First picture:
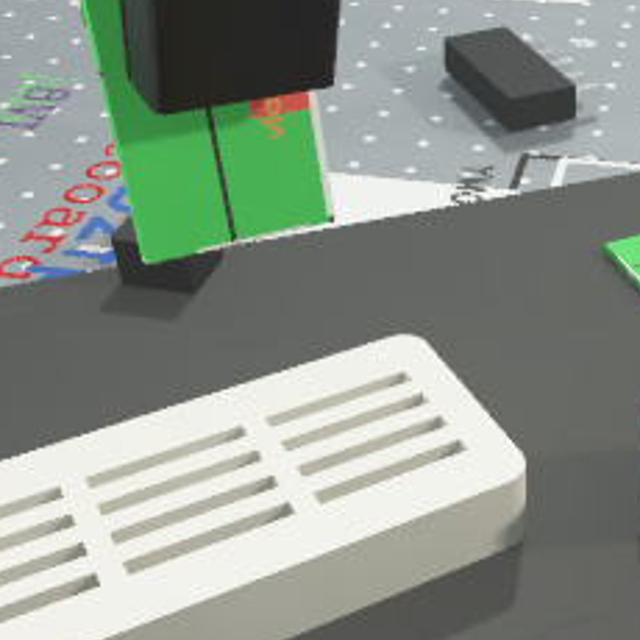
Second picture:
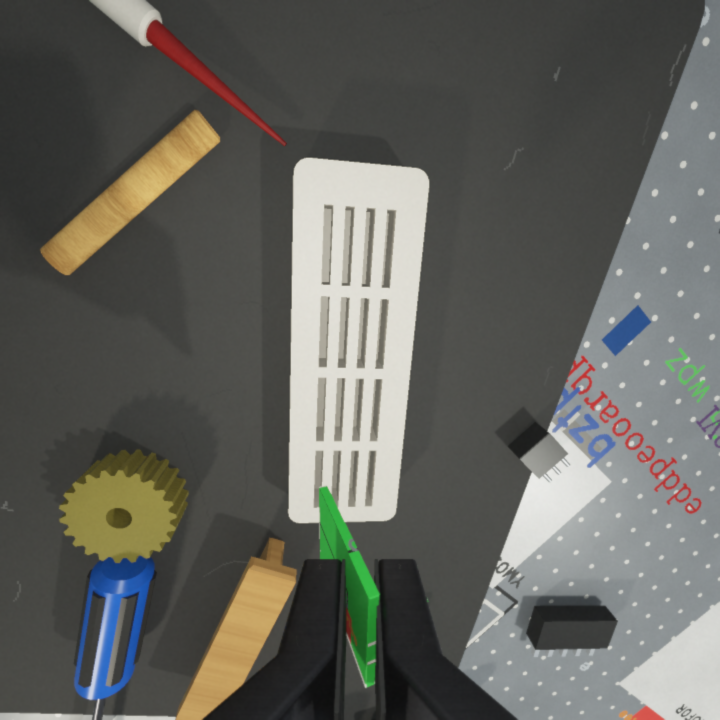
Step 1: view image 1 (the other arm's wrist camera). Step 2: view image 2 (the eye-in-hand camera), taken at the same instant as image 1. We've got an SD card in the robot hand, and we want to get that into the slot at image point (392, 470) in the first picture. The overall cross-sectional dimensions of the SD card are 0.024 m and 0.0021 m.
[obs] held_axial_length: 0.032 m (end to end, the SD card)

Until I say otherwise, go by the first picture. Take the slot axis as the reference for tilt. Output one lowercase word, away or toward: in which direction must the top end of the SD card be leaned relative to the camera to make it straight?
toward

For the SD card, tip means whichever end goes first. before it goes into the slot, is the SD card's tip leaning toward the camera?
yes

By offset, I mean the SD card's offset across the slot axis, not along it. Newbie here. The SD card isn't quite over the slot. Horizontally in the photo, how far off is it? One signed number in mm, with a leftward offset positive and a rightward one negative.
+15.5 mm

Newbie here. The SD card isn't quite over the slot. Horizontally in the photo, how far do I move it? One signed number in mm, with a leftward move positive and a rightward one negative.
-15.5 mm

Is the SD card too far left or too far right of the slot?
left

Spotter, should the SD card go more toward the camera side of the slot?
No
